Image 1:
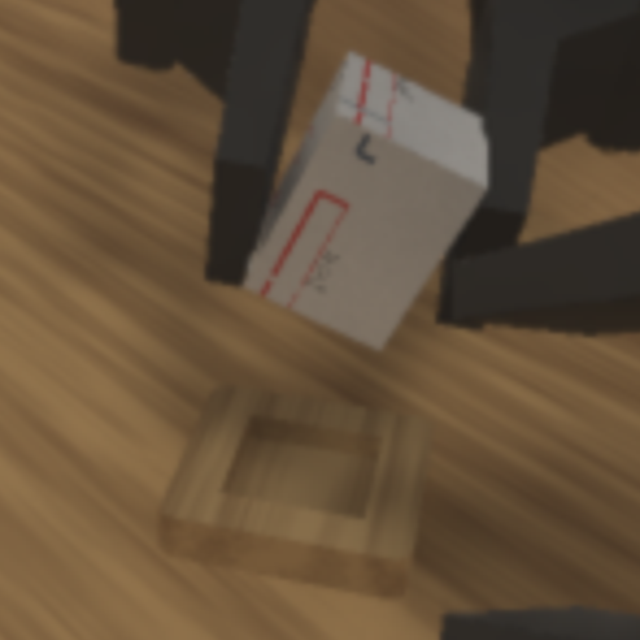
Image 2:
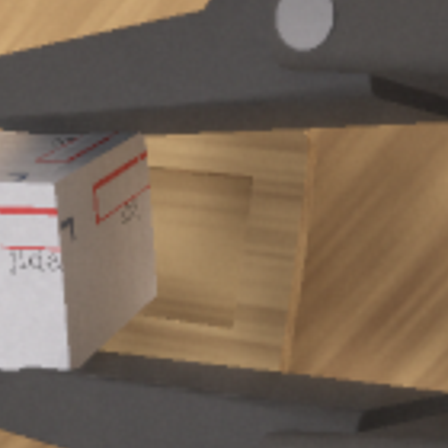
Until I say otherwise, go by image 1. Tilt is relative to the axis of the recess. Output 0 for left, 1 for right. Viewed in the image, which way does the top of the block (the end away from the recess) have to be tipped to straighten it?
0

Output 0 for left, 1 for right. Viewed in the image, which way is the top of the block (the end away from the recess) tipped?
1

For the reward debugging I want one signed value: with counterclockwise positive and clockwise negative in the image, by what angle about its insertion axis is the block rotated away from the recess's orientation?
5°

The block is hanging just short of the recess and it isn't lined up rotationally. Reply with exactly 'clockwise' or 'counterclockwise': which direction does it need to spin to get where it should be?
clockwise

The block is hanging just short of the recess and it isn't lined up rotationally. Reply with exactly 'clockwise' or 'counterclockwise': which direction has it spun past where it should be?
counterclockwise

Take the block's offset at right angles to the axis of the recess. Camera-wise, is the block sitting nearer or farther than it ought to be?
nearer

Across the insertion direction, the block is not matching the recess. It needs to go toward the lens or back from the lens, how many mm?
Back from the lens, 2 mm.

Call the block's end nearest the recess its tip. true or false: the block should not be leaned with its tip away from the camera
true

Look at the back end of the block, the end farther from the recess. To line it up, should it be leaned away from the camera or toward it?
Away
